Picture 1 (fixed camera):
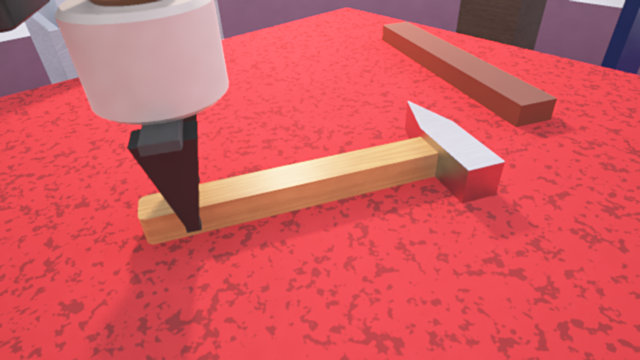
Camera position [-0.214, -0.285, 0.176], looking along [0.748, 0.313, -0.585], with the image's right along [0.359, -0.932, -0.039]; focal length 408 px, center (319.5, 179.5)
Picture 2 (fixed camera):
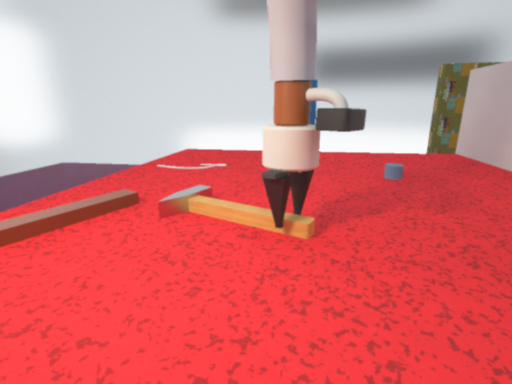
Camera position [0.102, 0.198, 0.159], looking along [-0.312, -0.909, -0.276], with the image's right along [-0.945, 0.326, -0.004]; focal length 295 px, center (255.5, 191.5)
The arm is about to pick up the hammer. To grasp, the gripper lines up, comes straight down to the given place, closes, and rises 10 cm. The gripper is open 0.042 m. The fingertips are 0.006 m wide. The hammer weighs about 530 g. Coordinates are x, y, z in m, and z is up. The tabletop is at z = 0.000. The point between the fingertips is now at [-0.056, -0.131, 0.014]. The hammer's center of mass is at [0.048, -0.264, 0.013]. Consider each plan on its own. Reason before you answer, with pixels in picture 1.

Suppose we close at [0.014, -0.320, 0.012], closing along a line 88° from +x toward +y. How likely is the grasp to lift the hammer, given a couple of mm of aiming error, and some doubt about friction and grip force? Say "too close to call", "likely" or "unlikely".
Open fingertips: [477, 191] and [549, 206]
Their height above the table: 0.012 m
Way in: a finger hits the hammer at [472, 167].
Answer: unlikely

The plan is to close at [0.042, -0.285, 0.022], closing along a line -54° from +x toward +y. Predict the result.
Open fingertips: [435, 158] and [489, 148]
Their height above the table: 0.022 m
Way in: clear.
The fingers overlap it by 0.005 m from their tips.
Width at the pads: 0.027 m
Once gripped, the pads press on it head-on.
Weight: about 530 g
Center of mass: [431, 155], 0.021 m horizontally from the middle of where it's gripped
The pads can hold that.
Answer: It's held firmly, and lifts cleanly.

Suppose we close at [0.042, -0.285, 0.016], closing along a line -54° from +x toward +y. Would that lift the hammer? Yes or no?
Open fingertips: [433, 166] and [487, 155]
Their height above the table: 0.016 m
Way in: clear.
The fingers overlap it by 0.011 m from their tips.
Width at the pads: 0.026 m
Once gripped, the pads press on it head-on.
Weight: about 530 g
Center of mass: [431, 155], 0.022 m horizontally from the middle of where it's gripped
The pads can hold that.
Answer: Yes

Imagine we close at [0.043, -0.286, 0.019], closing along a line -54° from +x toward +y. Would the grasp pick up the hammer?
Open fingertips: [434, 161] and [489, 151]
Their height above the table: 0.019 m
Way in: clear.
The fingers overlap it by 0.008 m from their tips.
Width at the pads: 0.026 m
Once gripped, the pads press on it head-on.
Weight: about 530 g
Center of mass: [431, 155], 0.021 m horizontally from the middle of where it's gripped
The pads can hold that.
Answer: Yes

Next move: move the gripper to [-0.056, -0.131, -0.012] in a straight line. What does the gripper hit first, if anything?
Path of the gripper's tip: [194, 203] to [202, 233]
Height above the table: 0.014 m to -0.012 m
After 0.014 m, a finger hits the table at [193, 243].
Answer: The table
